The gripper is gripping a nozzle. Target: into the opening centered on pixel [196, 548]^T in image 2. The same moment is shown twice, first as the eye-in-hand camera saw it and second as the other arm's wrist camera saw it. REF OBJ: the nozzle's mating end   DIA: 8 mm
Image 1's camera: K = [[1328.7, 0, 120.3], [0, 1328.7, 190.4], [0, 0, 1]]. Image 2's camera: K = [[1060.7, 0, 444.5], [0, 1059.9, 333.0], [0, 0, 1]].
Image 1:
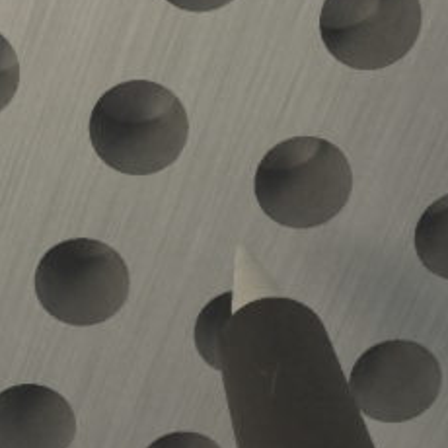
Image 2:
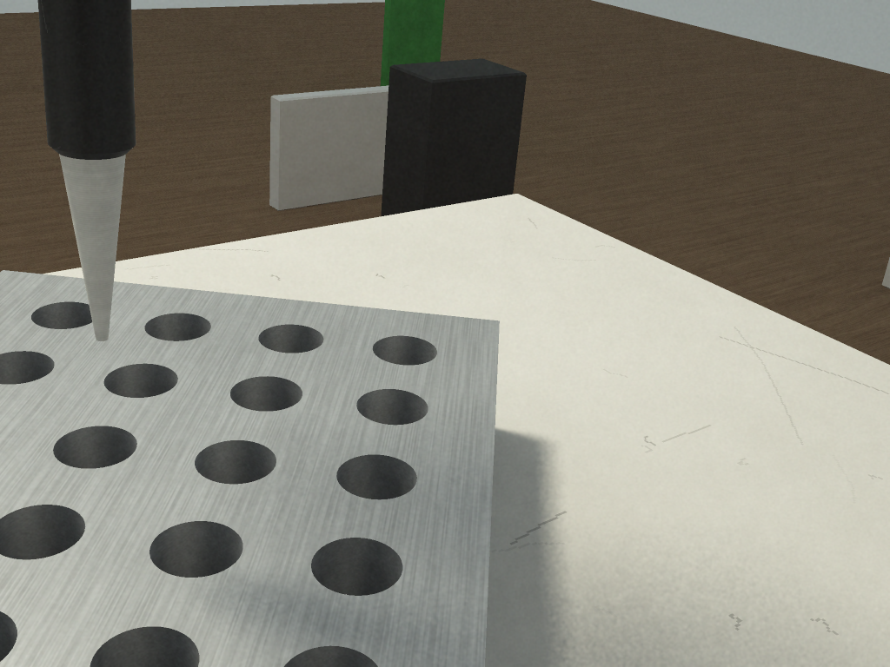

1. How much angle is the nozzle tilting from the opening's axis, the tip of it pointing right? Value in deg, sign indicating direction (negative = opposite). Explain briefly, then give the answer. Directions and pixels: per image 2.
Tip at (102, 338)
30 mm back along its center line: (90, 118)
If it were straight, that would be at (87, 120)
The difference has a component of 2.8 px right
At about 8.54 px/mm, that's 2.8 / 8.54 = 0.3 mm
Its rear end leans asin(0.3 / 30) = 1° that way, so its tip points left
So: -1
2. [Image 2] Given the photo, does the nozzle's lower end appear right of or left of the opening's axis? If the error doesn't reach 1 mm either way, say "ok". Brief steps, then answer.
Tip at (102, 338), opening at (196, 548)
Gap along the axis ≈ 33.7 mm
Pushed straight in, it lands at (115, 541)
Its miss has a component of 81.3 px left
Scale that way ≈ 6.99 px/mm
Offset = 81.3 / 6.99 = 11.6 mm
So: Left
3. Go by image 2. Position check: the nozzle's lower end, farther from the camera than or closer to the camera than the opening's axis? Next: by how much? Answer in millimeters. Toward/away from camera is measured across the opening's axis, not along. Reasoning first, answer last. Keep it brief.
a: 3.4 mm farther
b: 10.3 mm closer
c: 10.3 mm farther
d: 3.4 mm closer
Image 2: tip at (102, 338), opening at (196, 548)
Image 1: tip at (242, 250), opening at (303, 182)
Let g be the gap along the axis, d the offset away from image 2's camera, and s the offset to the right in image 2
s ≈ -11.6 mm
In image 2 it looks 28.6 mm out along the axis: 0.8 g + 0.61 d + 0.03 s = 28.6
In image 1 it looks 4.5 mm out along the axis: 0.35 g - 0.85 d + 0.38 s = 4.5
Solving: g = 33.6 mm, d = 3.4 mm
So: a
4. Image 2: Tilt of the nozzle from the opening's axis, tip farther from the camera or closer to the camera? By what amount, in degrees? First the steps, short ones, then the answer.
If it were straight, the nozzle would be seen about 64° from end-on
It's seen about 66° from end-on
Its rear end leans 66 - 64 = 2° farther from the camera, so its tip points closer to the camera
So: 2° closer
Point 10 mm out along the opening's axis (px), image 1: (313, 207)
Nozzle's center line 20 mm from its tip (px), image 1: (264, 319)
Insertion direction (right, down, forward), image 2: [-0.08, 0.90, 0.43]
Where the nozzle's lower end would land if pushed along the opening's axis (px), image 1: (219, 159)
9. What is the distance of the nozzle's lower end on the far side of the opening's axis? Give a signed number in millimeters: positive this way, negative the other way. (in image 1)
-7.2
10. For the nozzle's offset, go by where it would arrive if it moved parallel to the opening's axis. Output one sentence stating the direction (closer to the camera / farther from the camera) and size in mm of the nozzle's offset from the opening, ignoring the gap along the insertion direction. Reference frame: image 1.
The nozzle is 7.2 mm closer to the camera.
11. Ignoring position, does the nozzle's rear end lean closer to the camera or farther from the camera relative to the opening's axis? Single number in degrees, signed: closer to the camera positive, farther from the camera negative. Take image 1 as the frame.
2
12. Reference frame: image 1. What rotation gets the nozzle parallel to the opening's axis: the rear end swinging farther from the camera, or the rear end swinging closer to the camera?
Farther
